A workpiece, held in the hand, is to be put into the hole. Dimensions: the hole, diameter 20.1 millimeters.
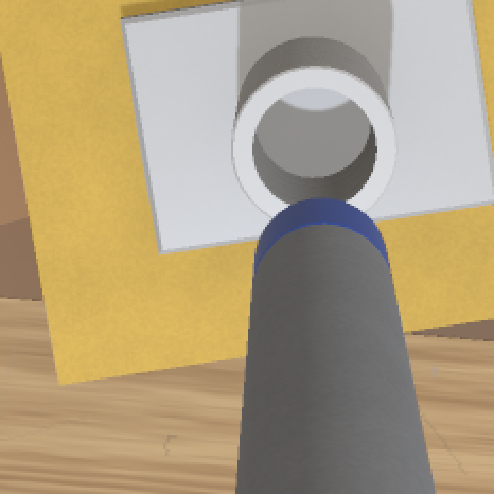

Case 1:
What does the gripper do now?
It's lined up and straight, so push it straight in.
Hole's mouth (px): (314, 149)
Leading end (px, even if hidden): (321, 261)
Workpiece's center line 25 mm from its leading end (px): (324, 325)
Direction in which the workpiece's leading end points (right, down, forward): [-0.03, -0.12, 0.99]
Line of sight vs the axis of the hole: 12°
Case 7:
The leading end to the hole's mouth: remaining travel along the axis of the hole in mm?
Hard to tell from nearly end-on: roughly 48 to 77 mm. A look from the side would settle it.
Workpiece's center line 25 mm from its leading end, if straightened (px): (324, 325)
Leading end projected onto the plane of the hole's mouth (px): (314, 143)
